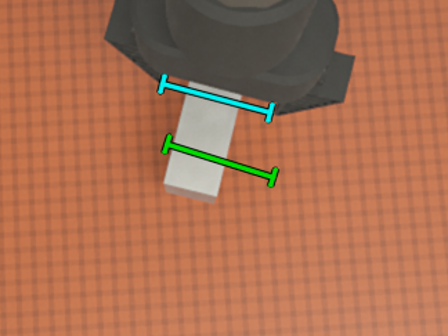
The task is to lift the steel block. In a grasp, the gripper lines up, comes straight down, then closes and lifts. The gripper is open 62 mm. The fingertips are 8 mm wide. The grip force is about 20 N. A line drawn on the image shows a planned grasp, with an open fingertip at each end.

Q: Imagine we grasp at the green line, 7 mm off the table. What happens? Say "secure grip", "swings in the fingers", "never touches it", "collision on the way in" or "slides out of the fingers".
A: secure grip
